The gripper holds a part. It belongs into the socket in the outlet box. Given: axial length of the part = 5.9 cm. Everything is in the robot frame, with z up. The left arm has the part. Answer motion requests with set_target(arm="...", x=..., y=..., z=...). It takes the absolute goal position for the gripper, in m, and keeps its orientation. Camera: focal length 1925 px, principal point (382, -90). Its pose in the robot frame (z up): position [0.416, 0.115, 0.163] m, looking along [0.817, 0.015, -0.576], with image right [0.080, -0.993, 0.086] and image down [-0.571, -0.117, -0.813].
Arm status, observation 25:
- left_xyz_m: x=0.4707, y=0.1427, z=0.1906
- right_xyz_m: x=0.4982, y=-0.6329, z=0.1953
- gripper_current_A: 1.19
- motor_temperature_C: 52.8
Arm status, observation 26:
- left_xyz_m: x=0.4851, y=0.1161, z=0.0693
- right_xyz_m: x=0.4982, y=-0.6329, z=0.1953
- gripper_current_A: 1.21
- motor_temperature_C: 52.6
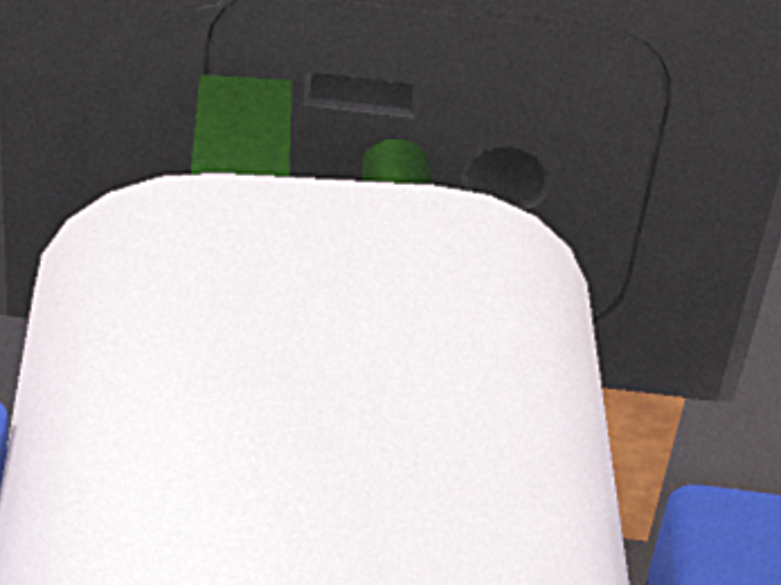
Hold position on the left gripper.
set_target(arm="left", x=0.4851, y=0.1161, z=0.0693)
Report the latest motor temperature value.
52.6 C
